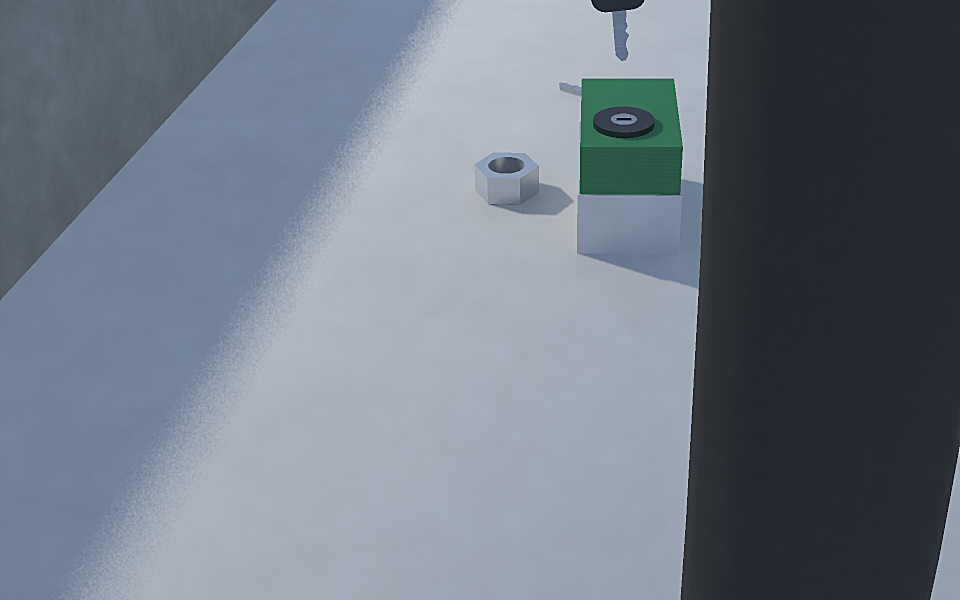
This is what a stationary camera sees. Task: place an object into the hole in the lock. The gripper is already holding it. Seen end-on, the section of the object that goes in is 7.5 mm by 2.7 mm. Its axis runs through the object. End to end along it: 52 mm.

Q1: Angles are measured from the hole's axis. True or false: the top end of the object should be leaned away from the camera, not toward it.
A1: False

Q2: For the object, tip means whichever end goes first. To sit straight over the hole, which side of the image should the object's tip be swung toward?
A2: Left

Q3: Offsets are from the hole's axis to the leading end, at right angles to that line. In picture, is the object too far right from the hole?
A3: No

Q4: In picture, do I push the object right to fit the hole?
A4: Yes

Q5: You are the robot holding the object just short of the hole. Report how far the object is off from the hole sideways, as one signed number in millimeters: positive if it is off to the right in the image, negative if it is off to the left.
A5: -1 mm
